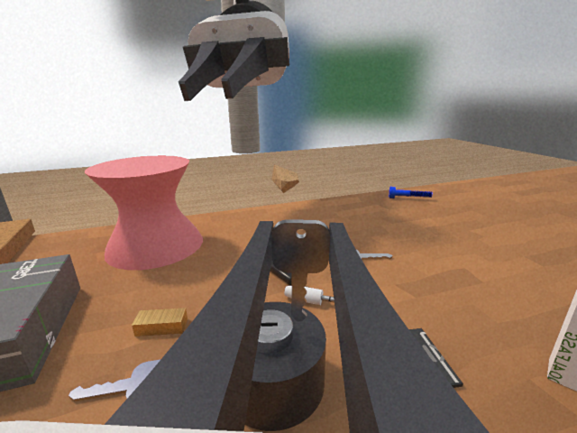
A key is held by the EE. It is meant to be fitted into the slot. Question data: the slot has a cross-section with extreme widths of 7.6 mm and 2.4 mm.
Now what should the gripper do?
Roll the key 3 degrees counterclockwise, as seen from its top. Move the key 13.5 mm left and 0.6 mm towards the camera. Then guide it straight in.
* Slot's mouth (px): [269, 324]
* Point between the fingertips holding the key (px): [300, 236]
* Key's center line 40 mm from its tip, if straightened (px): [298, 240]
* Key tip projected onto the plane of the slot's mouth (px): [299, 322]
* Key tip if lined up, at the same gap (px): [269, 321]
